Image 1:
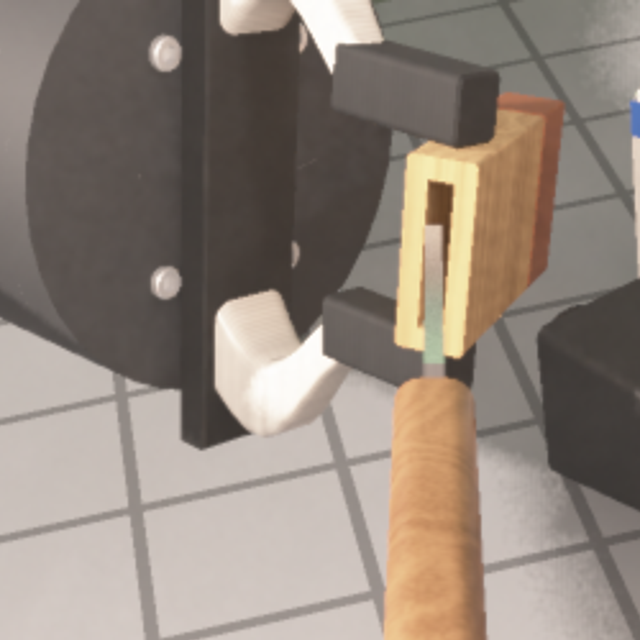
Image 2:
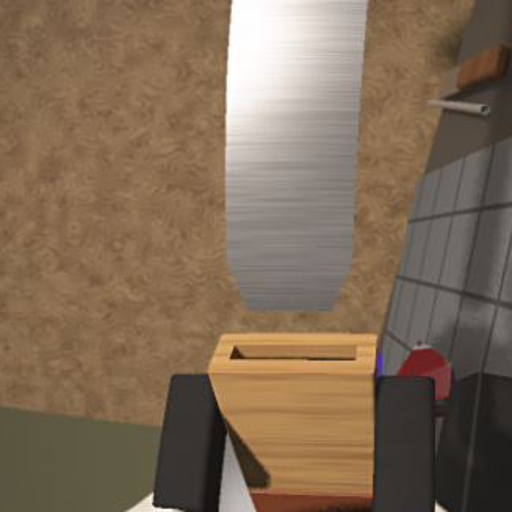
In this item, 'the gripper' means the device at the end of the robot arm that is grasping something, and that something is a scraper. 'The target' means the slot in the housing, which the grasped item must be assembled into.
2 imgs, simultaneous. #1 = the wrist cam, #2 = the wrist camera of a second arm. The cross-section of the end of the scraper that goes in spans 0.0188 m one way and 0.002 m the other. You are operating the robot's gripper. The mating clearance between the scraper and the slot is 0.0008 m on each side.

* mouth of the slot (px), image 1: (435, 257)
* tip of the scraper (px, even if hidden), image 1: (433, 275)
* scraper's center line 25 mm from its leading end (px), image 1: (433, 350)
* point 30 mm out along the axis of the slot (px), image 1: (353, 324)
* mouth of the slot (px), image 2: (292, 352)
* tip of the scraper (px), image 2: (290, 309)
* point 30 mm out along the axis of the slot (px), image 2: (268, 174)
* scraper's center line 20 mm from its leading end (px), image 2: (290, 179)
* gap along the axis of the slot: 7 mm
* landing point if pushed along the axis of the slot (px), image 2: (295, 344)
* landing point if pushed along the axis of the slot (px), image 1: (450, 260)

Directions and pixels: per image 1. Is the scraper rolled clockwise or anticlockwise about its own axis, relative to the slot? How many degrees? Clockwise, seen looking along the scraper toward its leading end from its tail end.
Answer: 4.1° anticlockwise

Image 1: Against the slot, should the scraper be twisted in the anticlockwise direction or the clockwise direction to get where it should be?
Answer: clockwise

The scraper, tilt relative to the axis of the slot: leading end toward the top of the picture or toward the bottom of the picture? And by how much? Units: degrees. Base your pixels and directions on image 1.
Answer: 3.9° up

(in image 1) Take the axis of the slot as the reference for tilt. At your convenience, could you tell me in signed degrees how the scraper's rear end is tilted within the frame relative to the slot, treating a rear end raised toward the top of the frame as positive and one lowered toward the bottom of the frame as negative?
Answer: -3.9°

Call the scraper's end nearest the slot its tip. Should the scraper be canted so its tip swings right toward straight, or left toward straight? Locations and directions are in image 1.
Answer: Right

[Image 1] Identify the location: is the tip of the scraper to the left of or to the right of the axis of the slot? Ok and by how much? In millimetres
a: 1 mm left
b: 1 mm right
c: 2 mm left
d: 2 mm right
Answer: d

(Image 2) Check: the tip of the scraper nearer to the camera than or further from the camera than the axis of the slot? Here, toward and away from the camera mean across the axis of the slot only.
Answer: further

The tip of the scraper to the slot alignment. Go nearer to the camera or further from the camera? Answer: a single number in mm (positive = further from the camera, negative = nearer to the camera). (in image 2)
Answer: -2
